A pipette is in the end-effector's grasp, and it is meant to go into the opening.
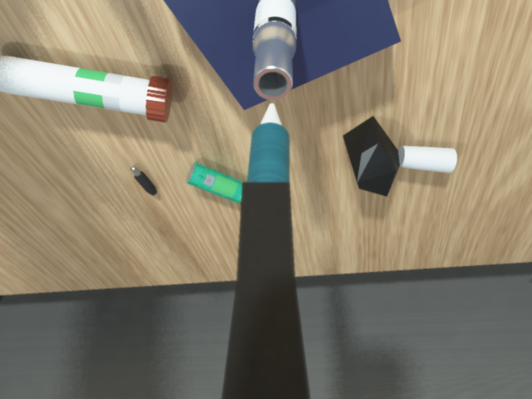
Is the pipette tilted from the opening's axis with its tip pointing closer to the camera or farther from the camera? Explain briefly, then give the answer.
Tip at [271, 105]
30 mm back along its center line: [269, 150]
If it were straight, that would be at [269, 157]
The difference has a component of 6.3 px closer to the camera
At about 2.0 px/mm, that's 6.3 / 2.0 = 3.2 mm
Its tail end leans asin(3.2 / 30) = 6° that way, so its tip points farther from the camera
Final answer: farther

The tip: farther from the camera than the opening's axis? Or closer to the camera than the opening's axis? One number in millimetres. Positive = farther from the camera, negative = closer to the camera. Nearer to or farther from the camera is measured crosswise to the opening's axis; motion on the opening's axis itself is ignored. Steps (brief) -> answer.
Tip at [271, 105], opening at [272, 84]
Gap along the axis ≈ 14.6 mm
Pushed straight in, it lands at [272, 84]
Its miss has a component of 0.0 px farther from the camera
Scale that way ≈ 1.97 px/mm
Offset = 0.0 / 1.97 = 0.0 mm
Final answer: 0.0

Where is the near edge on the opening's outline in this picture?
[273, 71]

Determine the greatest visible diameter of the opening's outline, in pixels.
29

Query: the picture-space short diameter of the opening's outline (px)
25

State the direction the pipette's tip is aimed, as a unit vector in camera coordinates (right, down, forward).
[0.04, -0.70, 0.71]
